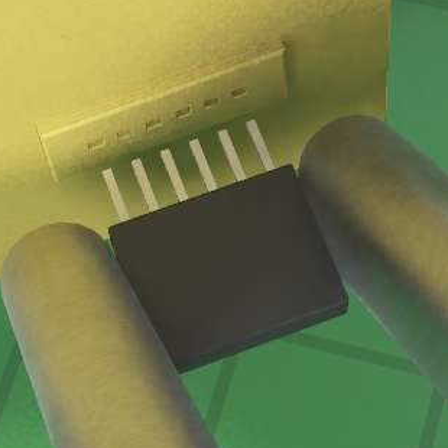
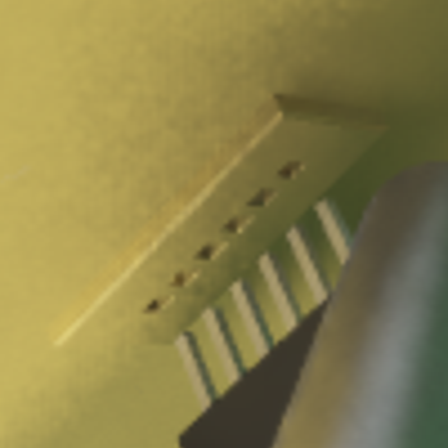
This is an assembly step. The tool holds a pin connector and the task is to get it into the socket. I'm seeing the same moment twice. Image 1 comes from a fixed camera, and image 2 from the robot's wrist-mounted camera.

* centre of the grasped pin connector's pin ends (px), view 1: [179, 146]
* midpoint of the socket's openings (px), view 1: [169, 118]
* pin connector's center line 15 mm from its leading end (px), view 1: [224, 261]
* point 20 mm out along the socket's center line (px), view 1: [230, 267]
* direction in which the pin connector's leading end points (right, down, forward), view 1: [-0.36, -0.84, 0.39]
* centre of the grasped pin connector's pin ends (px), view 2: [253, 270]
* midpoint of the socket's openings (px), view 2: [223, 239]
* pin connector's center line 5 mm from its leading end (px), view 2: [276, 324]
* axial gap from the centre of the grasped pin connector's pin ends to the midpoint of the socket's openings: 2.9 mm
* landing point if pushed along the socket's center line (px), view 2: [241, 240]
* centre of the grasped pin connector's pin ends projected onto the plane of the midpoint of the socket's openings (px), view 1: [170, 125]

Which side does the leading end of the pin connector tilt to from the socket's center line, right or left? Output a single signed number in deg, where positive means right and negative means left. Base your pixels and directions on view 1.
1

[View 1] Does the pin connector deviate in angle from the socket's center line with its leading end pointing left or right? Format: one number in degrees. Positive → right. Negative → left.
1

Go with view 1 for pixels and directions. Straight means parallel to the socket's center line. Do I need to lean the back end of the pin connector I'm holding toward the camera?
Yes.

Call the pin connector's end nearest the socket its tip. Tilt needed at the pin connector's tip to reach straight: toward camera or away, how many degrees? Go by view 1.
Away, 3°

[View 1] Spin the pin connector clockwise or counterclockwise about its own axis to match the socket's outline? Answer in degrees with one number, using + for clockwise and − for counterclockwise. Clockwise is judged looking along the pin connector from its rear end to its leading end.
-1

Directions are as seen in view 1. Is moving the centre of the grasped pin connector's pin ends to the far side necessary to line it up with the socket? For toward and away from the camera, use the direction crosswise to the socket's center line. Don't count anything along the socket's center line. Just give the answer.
no

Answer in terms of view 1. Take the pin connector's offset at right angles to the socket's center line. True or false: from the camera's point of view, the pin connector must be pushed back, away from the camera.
False
